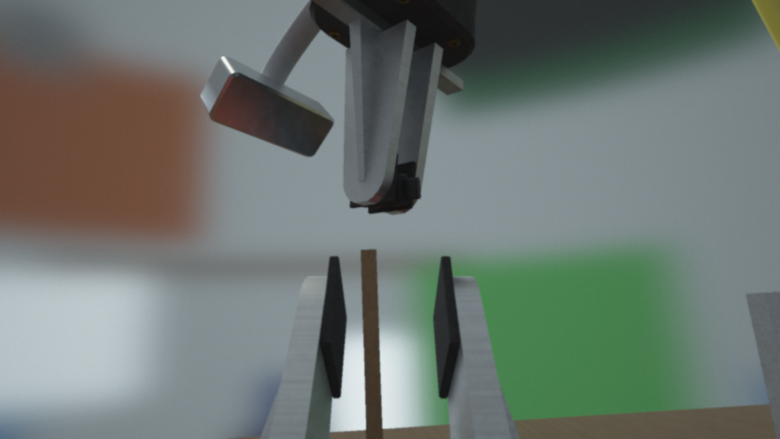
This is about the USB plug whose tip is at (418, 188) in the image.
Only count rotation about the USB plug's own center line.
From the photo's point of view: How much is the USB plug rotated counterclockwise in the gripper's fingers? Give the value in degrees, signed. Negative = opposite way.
+16
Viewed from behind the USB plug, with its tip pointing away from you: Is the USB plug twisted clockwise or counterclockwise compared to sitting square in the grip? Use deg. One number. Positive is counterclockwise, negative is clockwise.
-16
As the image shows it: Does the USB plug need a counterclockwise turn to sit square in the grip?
no
